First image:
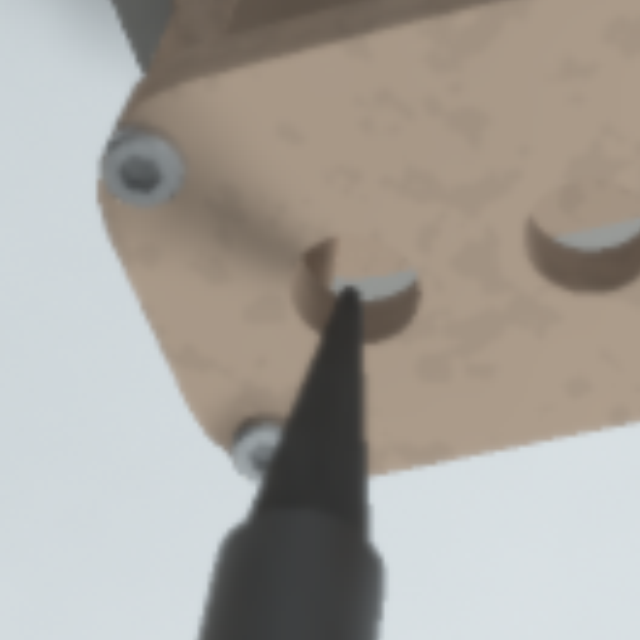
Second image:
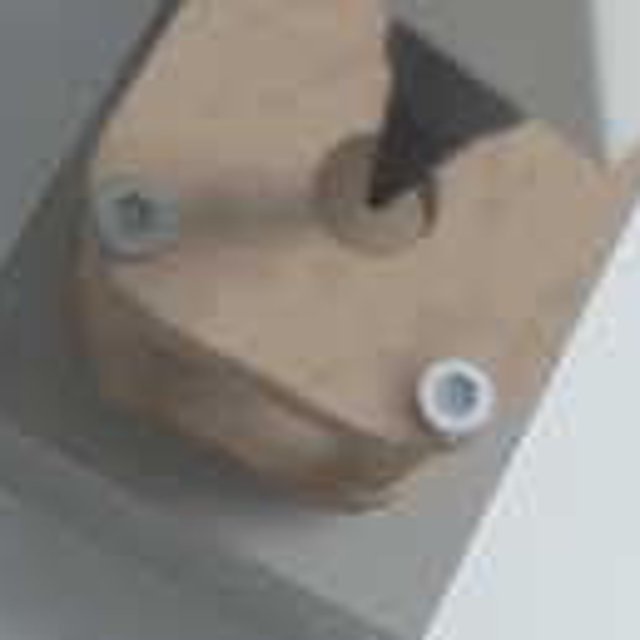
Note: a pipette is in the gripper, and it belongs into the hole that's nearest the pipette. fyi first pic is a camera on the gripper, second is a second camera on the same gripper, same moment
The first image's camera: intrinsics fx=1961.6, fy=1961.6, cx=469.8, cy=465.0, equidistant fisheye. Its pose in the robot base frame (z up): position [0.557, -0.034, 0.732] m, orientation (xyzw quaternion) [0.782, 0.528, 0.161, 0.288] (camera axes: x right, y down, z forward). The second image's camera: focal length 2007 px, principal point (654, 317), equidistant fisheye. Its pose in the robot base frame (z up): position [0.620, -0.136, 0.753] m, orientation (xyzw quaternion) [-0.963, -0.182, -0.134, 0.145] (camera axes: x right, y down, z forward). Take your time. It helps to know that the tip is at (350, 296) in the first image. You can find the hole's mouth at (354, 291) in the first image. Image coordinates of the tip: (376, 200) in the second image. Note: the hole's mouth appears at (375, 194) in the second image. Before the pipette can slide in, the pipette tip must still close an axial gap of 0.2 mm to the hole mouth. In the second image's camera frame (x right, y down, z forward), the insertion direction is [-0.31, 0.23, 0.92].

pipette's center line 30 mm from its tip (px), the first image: (306, 542)
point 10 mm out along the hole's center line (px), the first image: (341, 364)
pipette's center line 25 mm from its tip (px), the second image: (444, 95)
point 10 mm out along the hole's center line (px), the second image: (400, 156)
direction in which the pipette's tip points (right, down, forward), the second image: [-0.31, 0.23, 0.92]
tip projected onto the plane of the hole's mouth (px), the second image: (376, 201)
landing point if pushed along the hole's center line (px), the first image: (350, 295)
